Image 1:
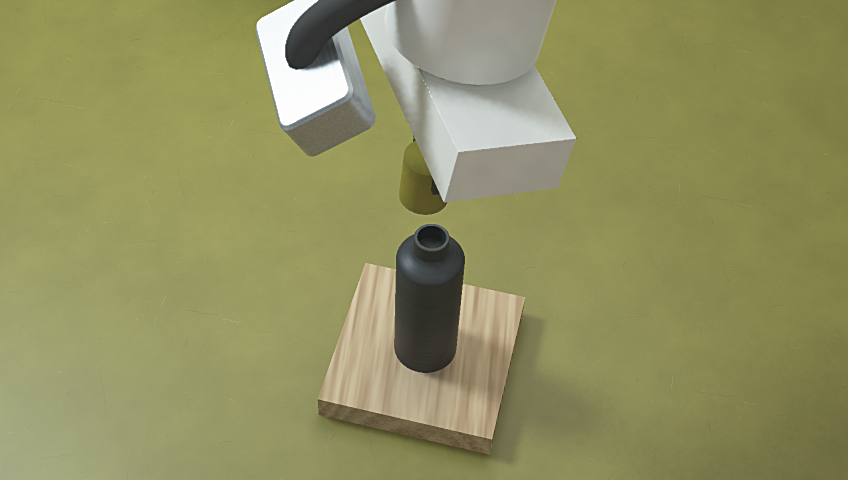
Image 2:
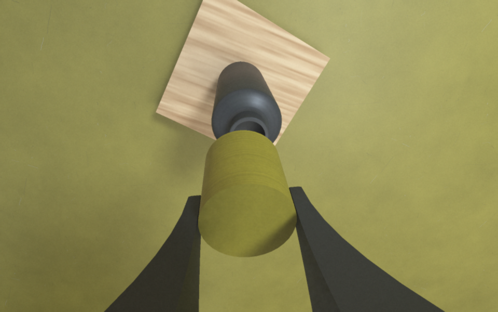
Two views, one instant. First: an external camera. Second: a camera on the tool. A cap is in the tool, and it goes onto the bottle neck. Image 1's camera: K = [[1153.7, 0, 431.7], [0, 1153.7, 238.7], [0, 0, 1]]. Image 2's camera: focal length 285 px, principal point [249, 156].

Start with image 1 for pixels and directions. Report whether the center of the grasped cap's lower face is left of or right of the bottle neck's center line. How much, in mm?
5 mm left

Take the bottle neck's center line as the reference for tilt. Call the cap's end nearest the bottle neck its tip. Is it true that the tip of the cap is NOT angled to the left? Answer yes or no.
no

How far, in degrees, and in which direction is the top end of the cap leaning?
3.9° to the right

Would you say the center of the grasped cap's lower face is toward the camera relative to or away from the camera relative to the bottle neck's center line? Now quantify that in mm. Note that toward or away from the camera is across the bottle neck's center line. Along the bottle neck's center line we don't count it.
6 mm toward

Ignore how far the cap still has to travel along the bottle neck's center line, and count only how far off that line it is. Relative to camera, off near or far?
Near
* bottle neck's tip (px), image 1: [431, 237]
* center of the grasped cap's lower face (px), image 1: [423, 196]
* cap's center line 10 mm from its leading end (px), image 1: [425, 182]
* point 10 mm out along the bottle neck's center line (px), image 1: [432, 224]
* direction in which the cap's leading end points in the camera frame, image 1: [-0.11, 0.64, 0.76]
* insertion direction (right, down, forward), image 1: [-0.04, 0.63, 0.78]
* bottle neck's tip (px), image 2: [249, 136]
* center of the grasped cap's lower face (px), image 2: [242, 163]
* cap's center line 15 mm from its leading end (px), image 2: [245, 192]
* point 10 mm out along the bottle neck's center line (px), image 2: [250, 146]
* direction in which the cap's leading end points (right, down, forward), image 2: [-0.07, -0.51, 0.86]
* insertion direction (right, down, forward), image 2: [-0.06, -0.45, 0.89]
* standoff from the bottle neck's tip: 37 mm
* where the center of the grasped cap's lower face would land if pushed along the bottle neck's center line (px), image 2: [239, 122]
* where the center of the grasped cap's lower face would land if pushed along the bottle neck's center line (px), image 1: [421, 246]

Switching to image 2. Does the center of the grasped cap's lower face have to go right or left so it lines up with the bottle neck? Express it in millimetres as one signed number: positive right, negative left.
4

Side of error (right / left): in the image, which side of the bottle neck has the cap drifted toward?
Left

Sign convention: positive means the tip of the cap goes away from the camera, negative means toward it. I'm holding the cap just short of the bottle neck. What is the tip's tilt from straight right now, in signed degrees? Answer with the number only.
-4.2
